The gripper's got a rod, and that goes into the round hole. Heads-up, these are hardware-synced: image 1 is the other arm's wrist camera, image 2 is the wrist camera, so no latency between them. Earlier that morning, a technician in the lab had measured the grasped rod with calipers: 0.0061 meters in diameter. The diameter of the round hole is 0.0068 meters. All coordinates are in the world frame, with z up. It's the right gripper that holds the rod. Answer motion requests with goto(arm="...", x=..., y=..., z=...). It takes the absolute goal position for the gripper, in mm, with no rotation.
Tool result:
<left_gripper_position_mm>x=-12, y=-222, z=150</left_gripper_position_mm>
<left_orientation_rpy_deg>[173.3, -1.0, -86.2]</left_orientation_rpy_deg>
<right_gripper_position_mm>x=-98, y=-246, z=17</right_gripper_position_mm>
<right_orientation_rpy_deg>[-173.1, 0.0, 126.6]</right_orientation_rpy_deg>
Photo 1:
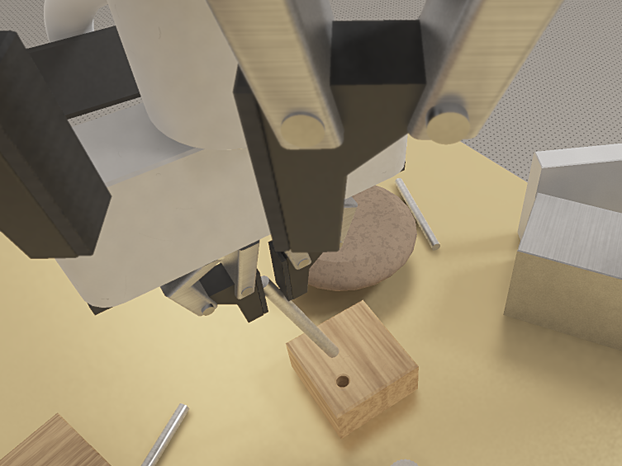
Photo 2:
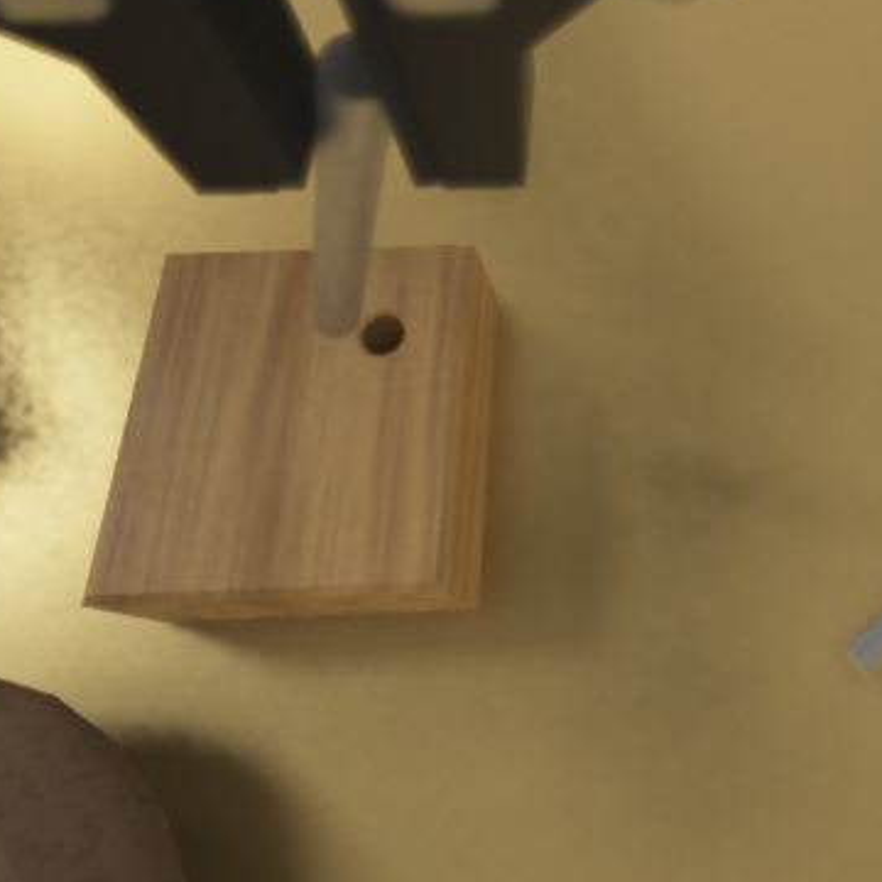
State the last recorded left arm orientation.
[173.3, -1.0, -86.2]

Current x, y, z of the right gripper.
x=-98, y=-246, z=17

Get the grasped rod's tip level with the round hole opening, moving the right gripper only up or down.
goto(arm="right", x=-98, y=-246, z=-4)
